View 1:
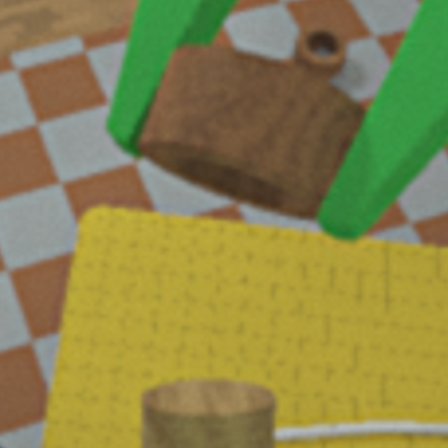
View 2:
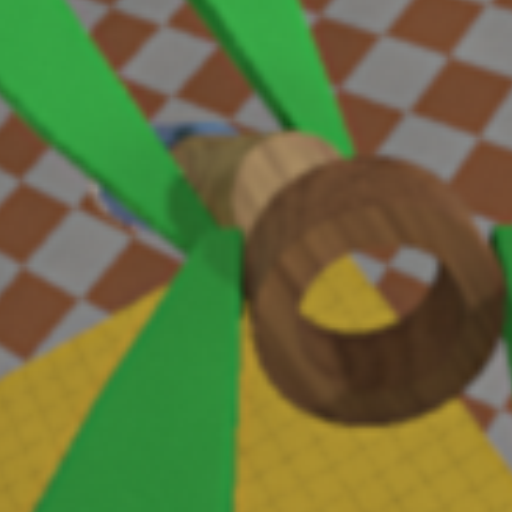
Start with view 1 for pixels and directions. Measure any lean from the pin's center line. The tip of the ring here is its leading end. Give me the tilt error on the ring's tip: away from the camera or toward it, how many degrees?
Toward the camera, 15°

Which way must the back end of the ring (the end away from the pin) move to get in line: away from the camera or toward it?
Toward it

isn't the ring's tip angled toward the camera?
yes

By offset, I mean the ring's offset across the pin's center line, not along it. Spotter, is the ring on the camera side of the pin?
No

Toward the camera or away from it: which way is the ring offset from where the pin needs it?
Away

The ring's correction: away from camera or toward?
Toward the camera.

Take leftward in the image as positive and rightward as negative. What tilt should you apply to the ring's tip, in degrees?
-20°

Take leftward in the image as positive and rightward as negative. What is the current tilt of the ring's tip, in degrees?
20°

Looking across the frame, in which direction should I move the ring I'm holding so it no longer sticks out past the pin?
To the left.

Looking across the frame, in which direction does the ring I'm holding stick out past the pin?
To the right.

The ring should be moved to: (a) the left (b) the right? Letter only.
a
